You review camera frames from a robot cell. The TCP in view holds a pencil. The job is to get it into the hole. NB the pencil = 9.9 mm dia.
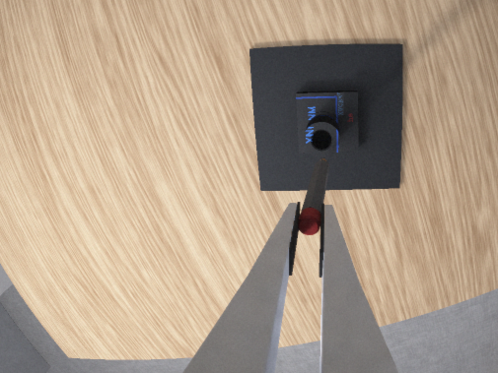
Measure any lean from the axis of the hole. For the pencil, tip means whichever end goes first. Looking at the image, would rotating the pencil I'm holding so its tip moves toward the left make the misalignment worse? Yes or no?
No
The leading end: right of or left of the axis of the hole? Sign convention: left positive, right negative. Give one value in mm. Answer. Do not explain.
-3
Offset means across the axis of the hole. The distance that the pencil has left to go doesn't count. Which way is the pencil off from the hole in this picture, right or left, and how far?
Right, 3 mm
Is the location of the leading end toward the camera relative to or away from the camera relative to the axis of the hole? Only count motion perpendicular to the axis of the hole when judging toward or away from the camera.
Away
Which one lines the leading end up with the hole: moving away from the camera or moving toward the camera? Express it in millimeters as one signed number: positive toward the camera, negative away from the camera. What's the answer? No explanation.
+11
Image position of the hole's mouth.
(321, 140)
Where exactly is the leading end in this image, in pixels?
(324, 158)
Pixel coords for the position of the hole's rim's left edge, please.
(311, 139)
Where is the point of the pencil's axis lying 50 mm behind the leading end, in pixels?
(317, 186)
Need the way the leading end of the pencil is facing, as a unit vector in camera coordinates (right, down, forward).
[0.07, -0.30, 0.95]
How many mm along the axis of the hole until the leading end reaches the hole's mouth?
Can't tell exactly from nearly end-on: about 0 to 20 mm. A look from the side would settle it.
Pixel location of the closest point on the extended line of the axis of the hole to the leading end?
(321, 142)
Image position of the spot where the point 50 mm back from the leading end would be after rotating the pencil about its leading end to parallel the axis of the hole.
(321, 186)
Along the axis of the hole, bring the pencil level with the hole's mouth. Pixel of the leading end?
(324, 155)
